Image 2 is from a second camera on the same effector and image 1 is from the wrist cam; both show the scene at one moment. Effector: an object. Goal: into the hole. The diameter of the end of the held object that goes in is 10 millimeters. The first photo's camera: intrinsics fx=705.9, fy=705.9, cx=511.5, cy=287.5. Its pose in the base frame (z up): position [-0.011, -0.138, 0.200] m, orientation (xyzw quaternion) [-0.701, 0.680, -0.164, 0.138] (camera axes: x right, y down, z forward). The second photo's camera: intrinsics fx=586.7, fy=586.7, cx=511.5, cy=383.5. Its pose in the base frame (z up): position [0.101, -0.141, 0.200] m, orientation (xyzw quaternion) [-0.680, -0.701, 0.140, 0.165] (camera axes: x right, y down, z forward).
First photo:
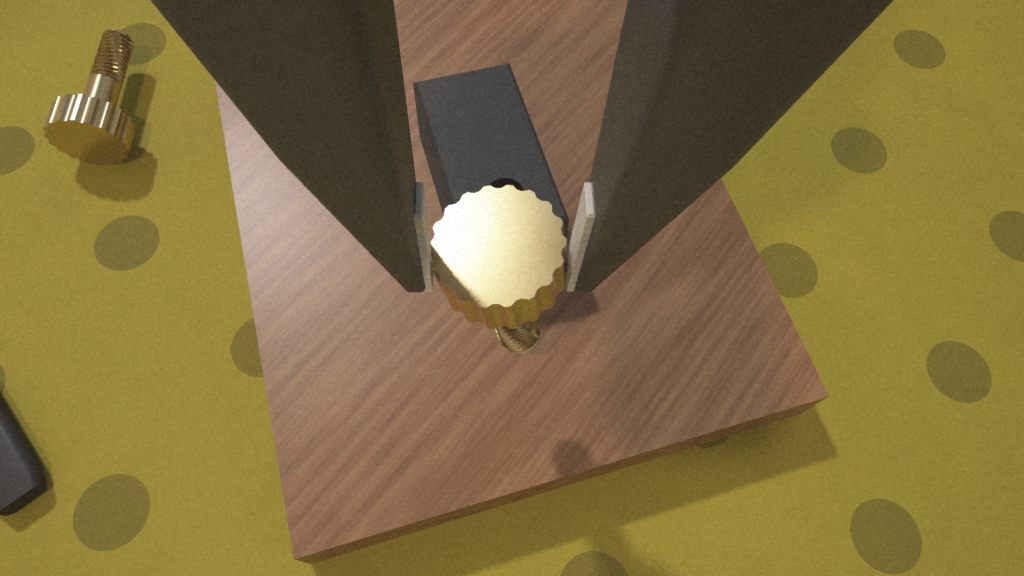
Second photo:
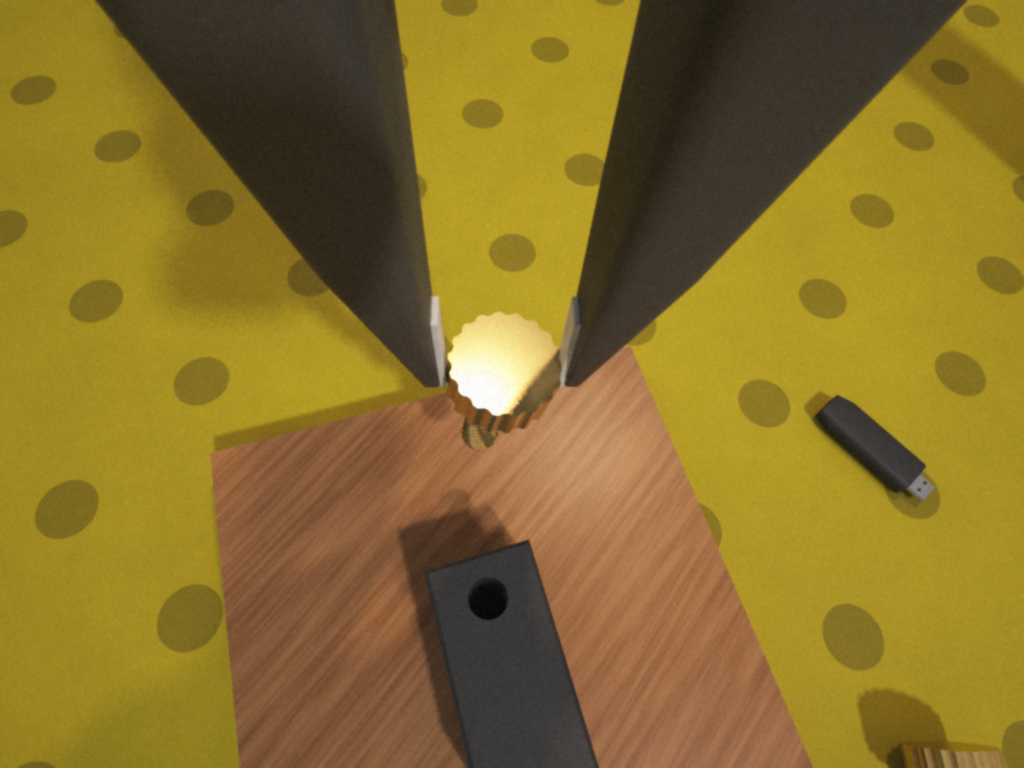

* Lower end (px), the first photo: [519, 334]
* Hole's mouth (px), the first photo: [505, 194]
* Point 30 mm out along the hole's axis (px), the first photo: [509, 122]
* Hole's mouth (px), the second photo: [488, 598]
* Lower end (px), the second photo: [478, 433]
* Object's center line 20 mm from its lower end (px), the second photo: [489, 405]
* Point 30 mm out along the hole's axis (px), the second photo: [488, 585]
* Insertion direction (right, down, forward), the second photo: [-0.04, 0.42, 0.91]
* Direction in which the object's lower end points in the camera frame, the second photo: [-0.18, 0.41, 0.89]
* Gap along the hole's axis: 6.7 mm
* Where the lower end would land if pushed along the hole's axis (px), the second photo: [479, 442]
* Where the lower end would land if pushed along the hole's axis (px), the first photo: [518, 344]
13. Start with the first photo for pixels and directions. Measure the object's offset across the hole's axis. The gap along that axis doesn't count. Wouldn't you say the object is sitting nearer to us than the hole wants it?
Yes
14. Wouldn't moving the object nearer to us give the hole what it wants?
No
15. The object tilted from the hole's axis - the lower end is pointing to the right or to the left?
Right
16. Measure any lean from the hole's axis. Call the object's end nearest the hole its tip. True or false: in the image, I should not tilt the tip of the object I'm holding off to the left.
False
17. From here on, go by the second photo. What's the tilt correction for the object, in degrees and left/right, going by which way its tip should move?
8° right
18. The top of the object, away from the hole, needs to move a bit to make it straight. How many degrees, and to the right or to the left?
8° to the left
